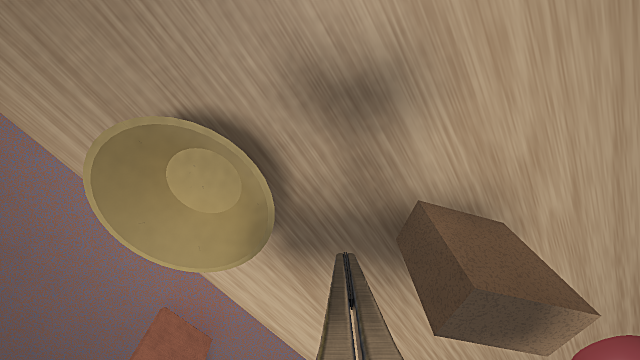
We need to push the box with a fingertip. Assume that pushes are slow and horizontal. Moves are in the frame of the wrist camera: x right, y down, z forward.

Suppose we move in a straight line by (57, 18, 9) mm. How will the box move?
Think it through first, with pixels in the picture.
The push goes from (345, 257) to (453, 286).
In the picture, it goes mostly right.
The center of mass is at (474, 268). Projected to the push's height, it's at (494, 296).
The push's line passes through the center of mass.
Pushing right, through the center of mass, slides it with almost no turn.
Answer: It slides along with almost no turn.
